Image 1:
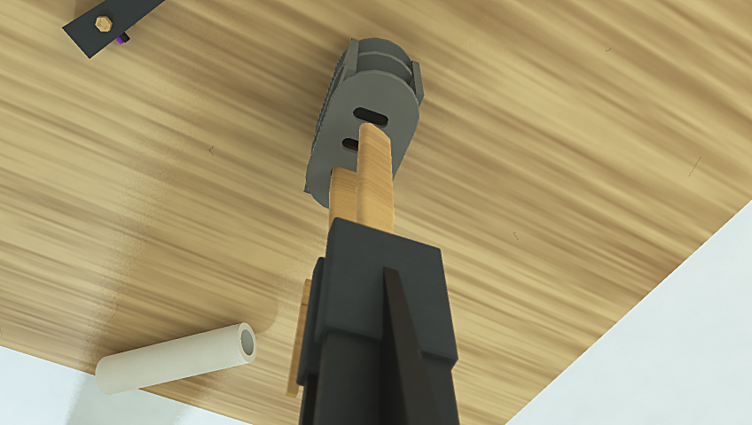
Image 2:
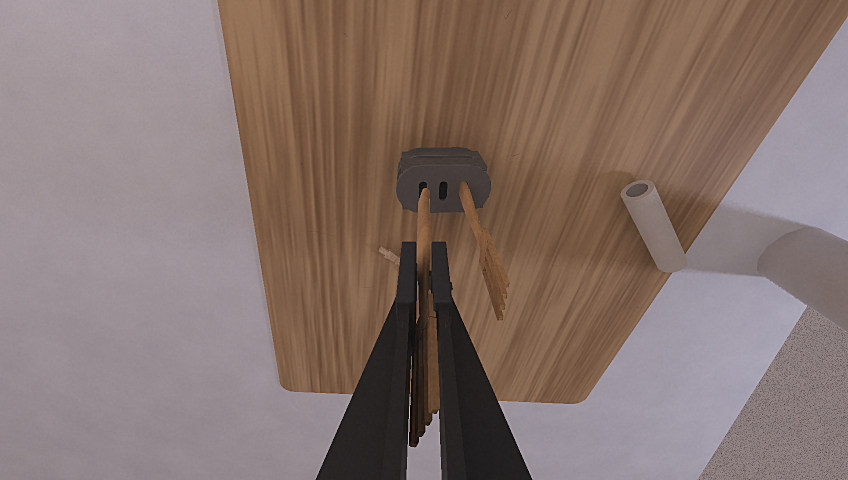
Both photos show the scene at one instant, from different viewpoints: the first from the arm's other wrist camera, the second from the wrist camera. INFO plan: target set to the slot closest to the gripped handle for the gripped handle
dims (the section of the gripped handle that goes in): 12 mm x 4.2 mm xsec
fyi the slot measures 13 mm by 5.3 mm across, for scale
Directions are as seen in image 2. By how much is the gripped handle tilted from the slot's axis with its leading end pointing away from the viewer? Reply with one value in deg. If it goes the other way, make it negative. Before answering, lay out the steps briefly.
If it were straight, the gripped handle would be seen about 24° from end-on
It's seen about 24° from end-on
Its back end leans 24 - 24 = 0°
So: 0
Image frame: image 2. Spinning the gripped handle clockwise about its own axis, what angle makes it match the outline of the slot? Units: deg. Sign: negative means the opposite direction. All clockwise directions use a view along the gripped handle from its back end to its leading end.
-18
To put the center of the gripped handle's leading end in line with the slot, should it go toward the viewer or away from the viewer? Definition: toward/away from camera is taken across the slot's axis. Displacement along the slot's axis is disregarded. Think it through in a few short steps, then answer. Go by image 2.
Image 2: leading end at (423, 194), slot at (423, 191)
Image 1: leading end at (375, 130), slot at (370, 117)
Let g be the gap along the axis, d the offset away from image 2's camera, and s the offset to the right in image 2
s ≈ 0.3 mm
In image 2 it looks 1.7 mm out along the axis: 0.4 g + 0.92 d = 1.7
In image 1 it looks 4.1 mm out along the axis: 0.42 g - 0.21 d + 0.88 s = 4.1
Solving: g = 8.3 mm, d = -1.7 mm
So: Away
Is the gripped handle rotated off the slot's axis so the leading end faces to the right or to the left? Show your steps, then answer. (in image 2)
Leading end at (423, 194)
50 mm back along its center line: (423, 238)
If it were straight, that would be at (427, 238)
The difference has a component of 4.1 px to the left
At about 2.15 px/mm, that's 4.1 / 2.15 = 1.9 mm
Its back end leans asin(1.9 / 50) = 2° that way, so its leading end points to the right
So: Right
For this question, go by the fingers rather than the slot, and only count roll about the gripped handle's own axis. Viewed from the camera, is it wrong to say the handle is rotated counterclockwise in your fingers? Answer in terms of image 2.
Yes
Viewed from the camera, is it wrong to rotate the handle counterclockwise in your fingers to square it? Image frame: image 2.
No
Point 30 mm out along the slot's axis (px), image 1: (369, 159)
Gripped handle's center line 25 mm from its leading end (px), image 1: (375, 164)
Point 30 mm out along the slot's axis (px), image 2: (425, 213)
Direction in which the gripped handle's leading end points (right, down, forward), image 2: [0.00, -0.53, 0.84]
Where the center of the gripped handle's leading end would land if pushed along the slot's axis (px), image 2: (423, 188)
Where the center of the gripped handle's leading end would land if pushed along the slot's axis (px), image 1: (375, 119)
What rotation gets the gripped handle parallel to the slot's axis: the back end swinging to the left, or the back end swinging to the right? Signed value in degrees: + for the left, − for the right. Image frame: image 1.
0
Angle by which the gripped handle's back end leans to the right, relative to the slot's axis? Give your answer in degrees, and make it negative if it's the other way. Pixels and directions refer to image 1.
0
